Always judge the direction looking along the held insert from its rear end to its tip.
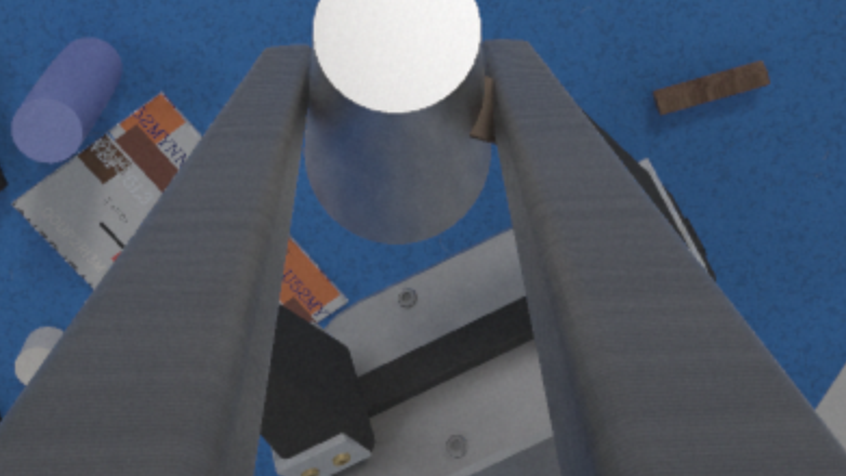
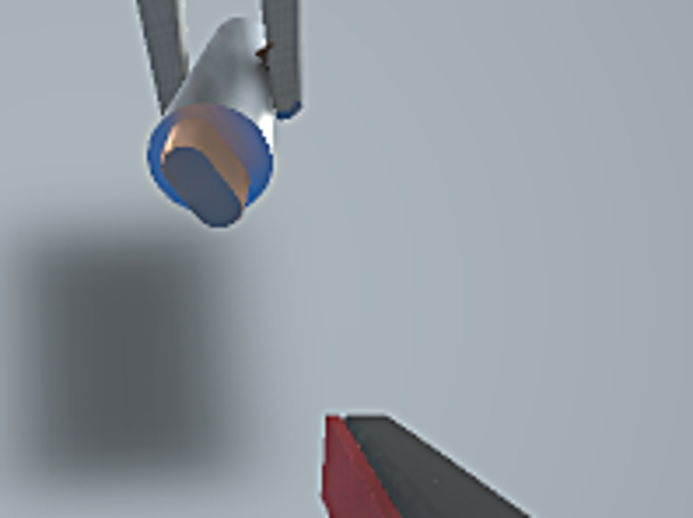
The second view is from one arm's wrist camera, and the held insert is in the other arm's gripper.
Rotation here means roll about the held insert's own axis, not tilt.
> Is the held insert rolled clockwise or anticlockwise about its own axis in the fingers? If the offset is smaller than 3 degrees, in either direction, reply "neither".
clockwise

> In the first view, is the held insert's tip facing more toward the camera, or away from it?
away

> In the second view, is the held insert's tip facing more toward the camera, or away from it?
toward
